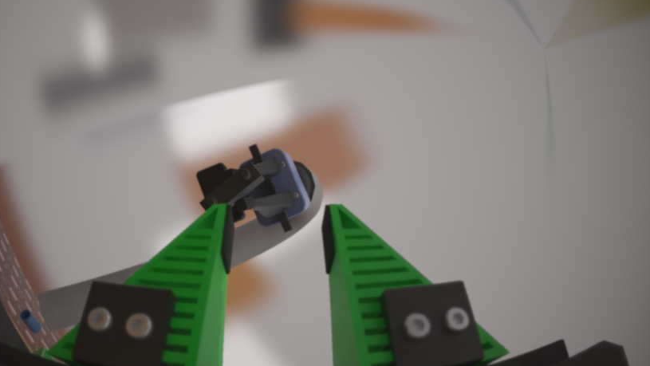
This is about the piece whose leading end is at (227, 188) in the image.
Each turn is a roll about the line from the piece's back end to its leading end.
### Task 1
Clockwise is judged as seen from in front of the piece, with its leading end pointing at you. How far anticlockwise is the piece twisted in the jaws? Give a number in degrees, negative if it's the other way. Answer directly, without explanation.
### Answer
+16

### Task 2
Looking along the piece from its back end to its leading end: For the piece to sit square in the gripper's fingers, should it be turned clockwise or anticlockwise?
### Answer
anticlockwise

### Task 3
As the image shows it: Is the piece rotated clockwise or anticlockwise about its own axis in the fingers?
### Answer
anticlockwise

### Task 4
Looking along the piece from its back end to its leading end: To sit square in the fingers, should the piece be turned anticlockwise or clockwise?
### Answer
anticlockwise
